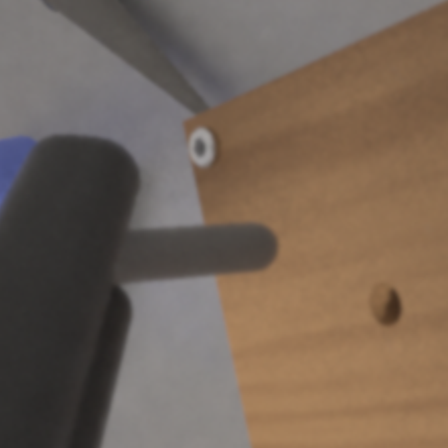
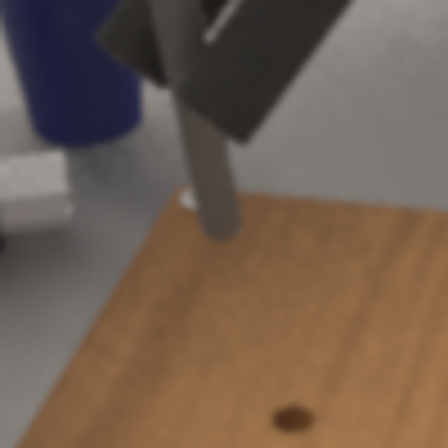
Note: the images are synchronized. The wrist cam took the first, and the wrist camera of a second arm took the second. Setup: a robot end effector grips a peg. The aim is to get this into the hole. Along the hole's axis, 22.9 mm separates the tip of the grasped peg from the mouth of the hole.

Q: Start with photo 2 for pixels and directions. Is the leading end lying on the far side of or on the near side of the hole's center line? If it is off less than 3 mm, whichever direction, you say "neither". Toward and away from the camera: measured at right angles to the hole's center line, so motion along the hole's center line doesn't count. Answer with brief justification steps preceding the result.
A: Photo 2: leading end at [224, 238], hole at [292, 419]
Photo 1: leading end at [273, 245], hole at [385, 304]
Let g be the gap along the axis, d the offset away from photo 2's camera, and s the offset to the right in photo 2
s ≈ -7.1 mm
In photo 2 it looks 24.0 mm out along the axis: 0.78 g + 0.62 d + 0.01 s = 24.0
In photo 1 it looks 10.9 mm out along the axis: 0.7 g - 0.68 d - 0.21 s = 10.9
Solving: g = 23.0 mm, d = 9.9 mm
Answer: far side
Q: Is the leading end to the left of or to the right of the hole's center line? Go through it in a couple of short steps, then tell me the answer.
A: Leading end at [224, 238], hole at [292, 419]
Gap along the axis ≈ 22.9 mm
Pushed straight in, it lands at [237, 379]
Its miss has a component of 52.2 px left
Scale that way ≈ 7.39 px/mm
Offset = 52.2 / 7.39 = 7.1 mm
Answer: left
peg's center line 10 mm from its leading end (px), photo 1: [200, 251]
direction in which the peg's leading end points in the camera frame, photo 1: [0.81, -0.05, 0.59]
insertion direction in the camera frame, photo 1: [0.76, -0.12, 0.64]
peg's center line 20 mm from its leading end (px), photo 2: [196, 104]
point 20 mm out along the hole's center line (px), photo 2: [284, 295]
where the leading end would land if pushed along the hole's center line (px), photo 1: [406, 222]
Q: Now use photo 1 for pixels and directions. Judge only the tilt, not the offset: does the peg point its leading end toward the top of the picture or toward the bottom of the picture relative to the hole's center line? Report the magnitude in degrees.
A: 5° down
